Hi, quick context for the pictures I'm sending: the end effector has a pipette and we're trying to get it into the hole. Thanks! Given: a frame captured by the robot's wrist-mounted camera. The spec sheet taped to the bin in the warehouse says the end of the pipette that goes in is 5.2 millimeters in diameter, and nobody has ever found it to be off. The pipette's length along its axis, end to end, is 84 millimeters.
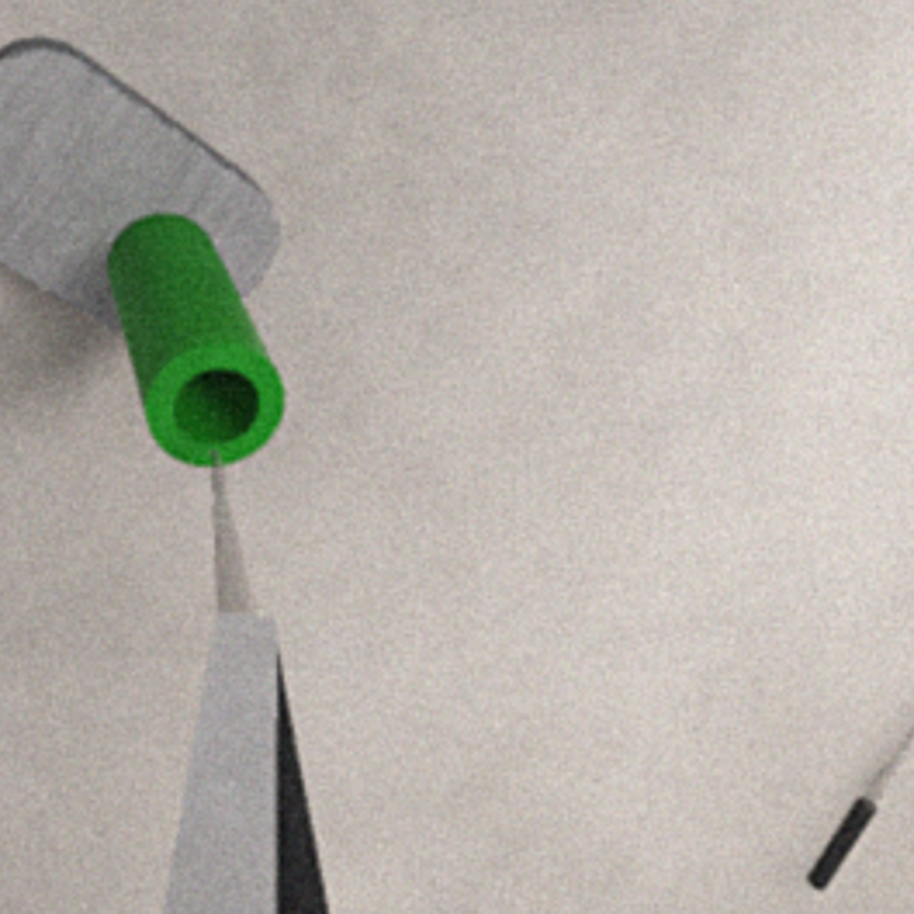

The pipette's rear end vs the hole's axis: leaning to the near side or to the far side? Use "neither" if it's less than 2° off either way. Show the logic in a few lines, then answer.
Tip at [213, 450]
50 mm back along its center line: [250, 692]
If it were straight, that would be at [302, 704]
The difference has a component of 27.5 px to the near side
At about 7.04 px/mm, that's 27.5 / 7.04 = 3.9 mm
Its rear end leans asin(3.9 / 50) = 4° that way, so its tip points to the far side
Answer: near side
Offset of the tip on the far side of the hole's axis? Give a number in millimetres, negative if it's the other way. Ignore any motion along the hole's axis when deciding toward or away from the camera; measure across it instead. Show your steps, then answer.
Tip at [213, 450], hole at [216, 407]
Gap along the axis ≈ 4.5 mm
Pushed straight in, it lands at [208, 434]
Its miss has a component of 22.1 px to the far side
Scale that way ≈ 5.97 px/mm
Offset = 22.1 / 5.97 = 3.7 mm
Answer: 3.7
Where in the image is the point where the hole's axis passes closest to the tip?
[222, 423]
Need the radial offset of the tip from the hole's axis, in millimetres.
4.5
